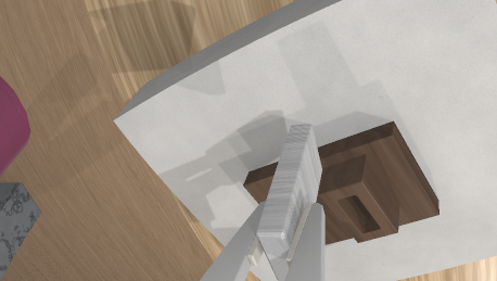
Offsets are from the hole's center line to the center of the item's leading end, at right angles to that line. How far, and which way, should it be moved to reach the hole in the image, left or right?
27.0 mm right
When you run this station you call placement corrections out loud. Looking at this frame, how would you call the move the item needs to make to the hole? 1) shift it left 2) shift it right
2
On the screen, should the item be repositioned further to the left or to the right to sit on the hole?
It should be repositioned further to the right.
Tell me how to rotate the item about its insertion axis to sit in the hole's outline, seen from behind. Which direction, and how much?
Counterclockwise, 20 degrees
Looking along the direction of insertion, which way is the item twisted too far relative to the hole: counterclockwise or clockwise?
clockwise
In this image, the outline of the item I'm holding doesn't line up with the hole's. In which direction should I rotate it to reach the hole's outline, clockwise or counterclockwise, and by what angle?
Counterclockwise, 20°.
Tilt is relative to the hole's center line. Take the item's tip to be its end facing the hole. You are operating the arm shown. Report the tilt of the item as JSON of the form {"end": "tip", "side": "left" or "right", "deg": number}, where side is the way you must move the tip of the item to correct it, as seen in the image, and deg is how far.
{"end": "tip", "side": "right", "deg": 2}
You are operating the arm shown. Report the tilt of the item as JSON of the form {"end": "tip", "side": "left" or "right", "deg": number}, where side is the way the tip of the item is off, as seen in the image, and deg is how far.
{"end": "tip", "side": "left", "deg": 2}
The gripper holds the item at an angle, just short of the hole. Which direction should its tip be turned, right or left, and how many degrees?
Right, 2 degrees
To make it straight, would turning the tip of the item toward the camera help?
Yes
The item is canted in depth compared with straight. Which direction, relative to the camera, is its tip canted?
Away from the camera
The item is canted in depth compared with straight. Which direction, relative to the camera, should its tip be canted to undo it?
Toward the camera
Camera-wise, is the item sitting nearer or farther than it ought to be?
nearer
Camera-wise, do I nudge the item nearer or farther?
farther
